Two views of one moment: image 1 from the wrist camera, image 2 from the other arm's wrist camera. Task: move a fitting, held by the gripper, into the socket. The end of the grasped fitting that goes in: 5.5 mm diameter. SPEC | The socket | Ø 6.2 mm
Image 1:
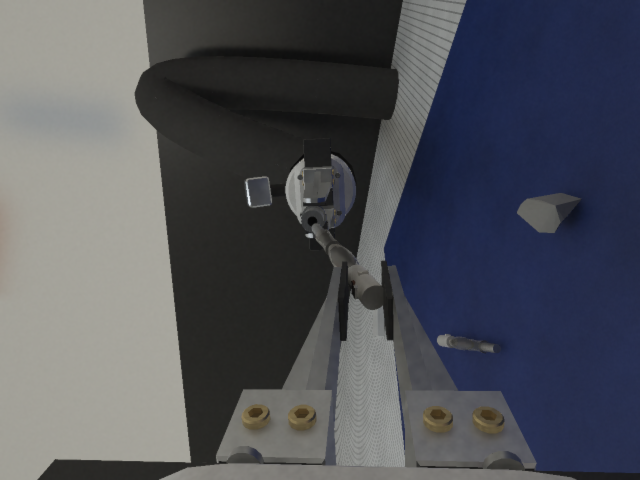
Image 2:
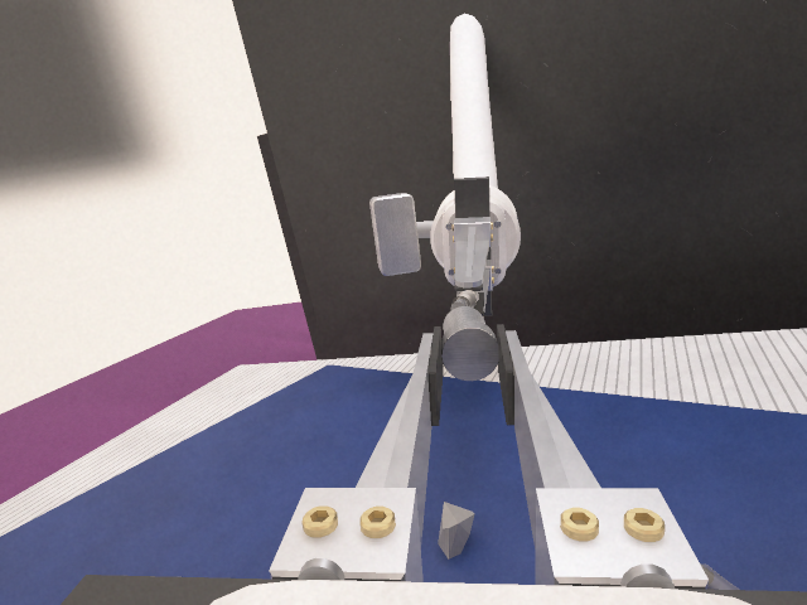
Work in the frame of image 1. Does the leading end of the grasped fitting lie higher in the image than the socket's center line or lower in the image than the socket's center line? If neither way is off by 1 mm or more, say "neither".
neither

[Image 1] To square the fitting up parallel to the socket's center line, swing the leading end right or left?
Right

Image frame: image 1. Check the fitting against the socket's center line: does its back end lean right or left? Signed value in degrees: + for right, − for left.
15

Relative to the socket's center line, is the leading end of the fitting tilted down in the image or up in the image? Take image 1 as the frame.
Up

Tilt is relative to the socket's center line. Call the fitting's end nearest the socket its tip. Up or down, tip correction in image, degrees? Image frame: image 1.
Down 7°
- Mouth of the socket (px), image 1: (312, 221)
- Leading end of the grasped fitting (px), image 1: (316, 228)
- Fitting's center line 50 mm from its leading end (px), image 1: (341, 258)
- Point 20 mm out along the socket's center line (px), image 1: (310, 225)
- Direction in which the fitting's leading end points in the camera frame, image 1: [-0.23, -0.29, 0.93]
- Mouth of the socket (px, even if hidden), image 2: (464, 326)
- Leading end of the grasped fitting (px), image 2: (457, 308)
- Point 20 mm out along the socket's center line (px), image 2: (459, 307)
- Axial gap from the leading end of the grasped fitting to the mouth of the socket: 29.8 mm
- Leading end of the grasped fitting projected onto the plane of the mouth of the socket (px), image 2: (464, 336)
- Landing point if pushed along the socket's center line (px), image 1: (318, 220)
